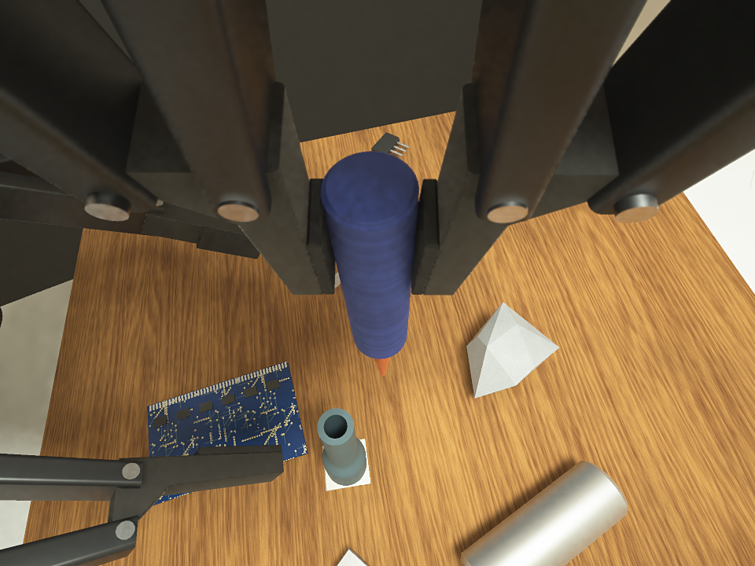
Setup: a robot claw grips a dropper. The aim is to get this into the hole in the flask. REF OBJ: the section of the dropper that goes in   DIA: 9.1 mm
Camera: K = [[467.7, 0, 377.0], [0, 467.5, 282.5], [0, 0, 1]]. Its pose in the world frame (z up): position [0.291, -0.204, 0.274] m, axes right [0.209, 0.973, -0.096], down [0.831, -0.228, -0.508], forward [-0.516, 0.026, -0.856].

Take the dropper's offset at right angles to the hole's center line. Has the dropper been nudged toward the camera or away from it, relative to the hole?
Away from it
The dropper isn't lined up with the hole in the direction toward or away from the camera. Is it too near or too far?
Too far
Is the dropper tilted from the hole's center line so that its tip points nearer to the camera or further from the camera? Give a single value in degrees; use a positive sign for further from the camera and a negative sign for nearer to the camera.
5
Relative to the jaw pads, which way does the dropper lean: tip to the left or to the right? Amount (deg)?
Right, 2 degrees
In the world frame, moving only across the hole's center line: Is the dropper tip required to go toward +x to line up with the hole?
Yes
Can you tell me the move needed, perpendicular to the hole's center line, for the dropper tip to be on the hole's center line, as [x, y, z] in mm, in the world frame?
[9.0, -21.5, 2.1]
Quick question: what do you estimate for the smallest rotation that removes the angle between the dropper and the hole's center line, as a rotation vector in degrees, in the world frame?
[-3, -5, 1]
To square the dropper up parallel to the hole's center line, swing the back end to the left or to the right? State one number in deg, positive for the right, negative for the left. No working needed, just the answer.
2
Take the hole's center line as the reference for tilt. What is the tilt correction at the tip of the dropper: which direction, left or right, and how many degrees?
Left, 2°
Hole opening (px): [335, 426]
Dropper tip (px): [382, 373]
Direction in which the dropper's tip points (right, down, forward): [0.03, 0.43, 0.90]
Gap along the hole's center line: 25.4 mm
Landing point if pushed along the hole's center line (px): [382, 394]
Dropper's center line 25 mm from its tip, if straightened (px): [383, 347]
